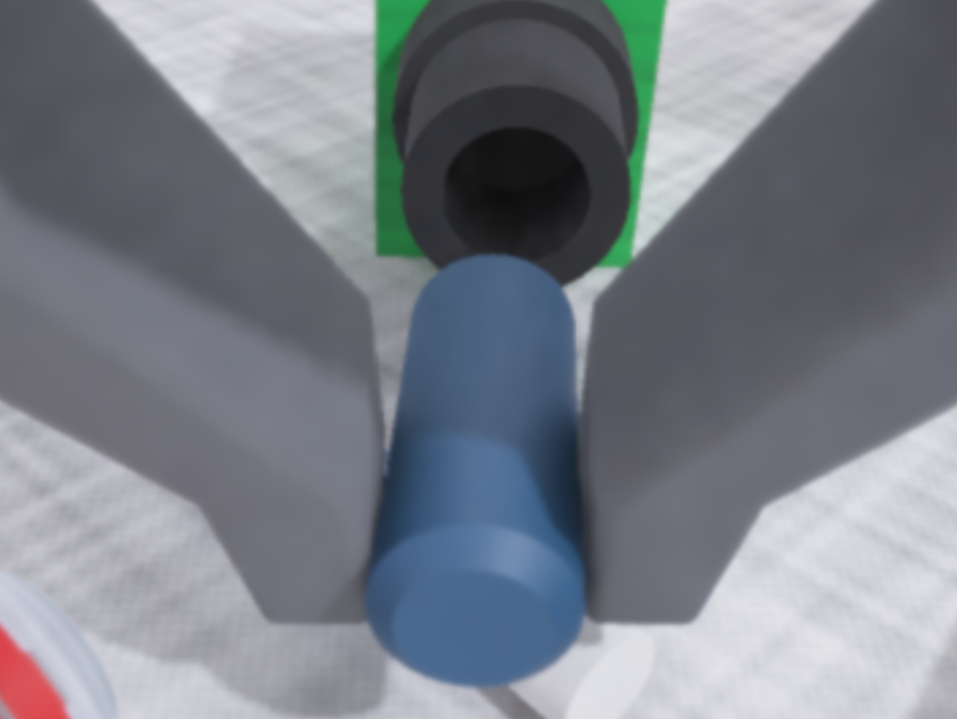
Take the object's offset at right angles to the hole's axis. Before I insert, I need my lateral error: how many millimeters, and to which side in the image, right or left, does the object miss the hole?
2 mm, left

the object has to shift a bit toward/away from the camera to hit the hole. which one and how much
toward, 2 mm

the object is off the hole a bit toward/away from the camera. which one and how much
away, 2 mm

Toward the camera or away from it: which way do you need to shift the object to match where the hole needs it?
Toward

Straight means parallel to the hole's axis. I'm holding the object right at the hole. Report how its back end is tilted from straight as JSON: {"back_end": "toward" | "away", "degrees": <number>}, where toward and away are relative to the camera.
{"back_end": "toward", "degrees": 2}
